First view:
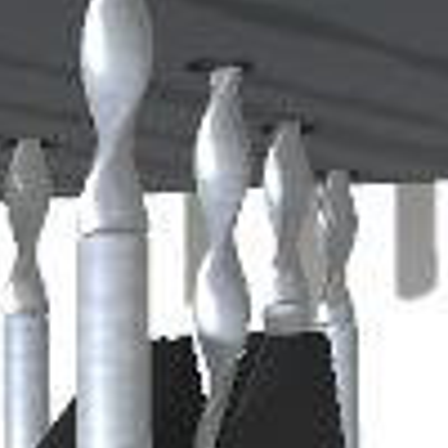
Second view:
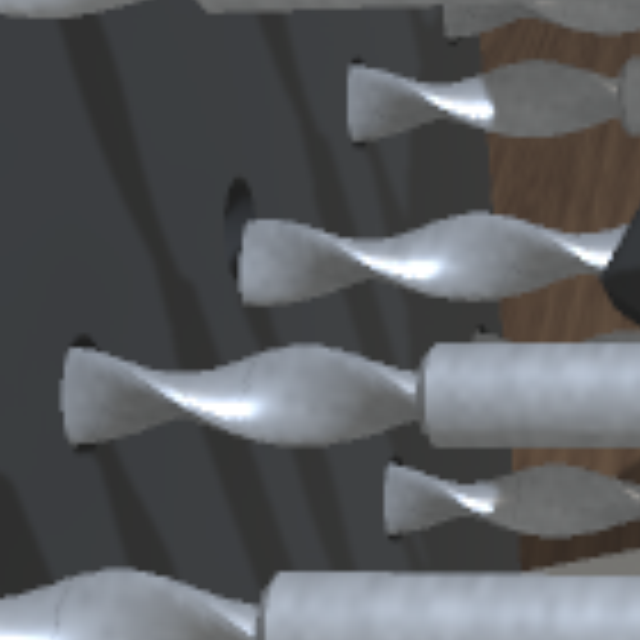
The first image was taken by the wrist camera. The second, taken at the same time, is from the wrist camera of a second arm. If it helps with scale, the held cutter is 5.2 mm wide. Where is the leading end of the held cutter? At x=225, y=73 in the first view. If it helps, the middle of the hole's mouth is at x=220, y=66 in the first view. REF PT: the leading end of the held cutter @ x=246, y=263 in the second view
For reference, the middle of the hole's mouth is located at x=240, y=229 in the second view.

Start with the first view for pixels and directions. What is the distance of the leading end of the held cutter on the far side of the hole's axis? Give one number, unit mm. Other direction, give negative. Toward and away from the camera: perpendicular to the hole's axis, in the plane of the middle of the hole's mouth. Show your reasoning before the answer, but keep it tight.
The first view: leading end at x=225, y=73, hole at x=220, y=66
The second view: leading end at x=246, y=263, hole at x=240, y=229
Let g be the gap along the axis, d the offset away from the first view's camera, and s the offset to the right in the first view
s ≈ 0.5 mm
In the first view it looks 0.7 mm out along the axis: 0.97 g + 0.23 d = 0.7
In the second view it looks 2.0 mm across the axis (down is positive): 1.0 d - 0.04 s = 2.0
Solving: g = 0.2 mm, d = 2.0 mm
Answer: 2.0

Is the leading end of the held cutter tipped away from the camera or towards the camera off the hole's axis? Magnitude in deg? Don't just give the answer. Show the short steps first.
If it were straight, the held cutter would be seen about 77° from end-on
It's seen about 76° from end-on
Its rear end leans 77 - 76 = 1° towards the camera, so its leading end points away from the camera
Answer: 1° away

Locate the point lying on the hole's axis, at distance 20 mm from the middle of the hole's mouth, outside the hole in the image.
x=217, y=291

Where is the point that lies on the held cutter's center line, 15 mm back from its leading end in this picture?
x=222, y=239

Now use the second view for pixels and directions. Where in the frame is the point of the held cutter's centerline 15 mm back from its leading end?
x=486, y=256

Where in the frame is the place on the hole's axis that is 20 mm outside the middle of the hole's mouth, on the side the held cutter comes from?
x=564, y=224

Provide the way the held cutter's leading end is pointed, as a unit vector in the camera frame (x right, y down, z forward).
[-0.96, 0.00, 0.26]

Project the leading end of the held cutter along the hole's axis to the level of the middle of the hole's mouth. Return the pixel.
x=243, y=263

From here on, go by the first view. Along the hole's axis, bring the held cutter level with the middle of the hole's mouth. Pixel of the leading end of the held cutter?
x=225, y=72
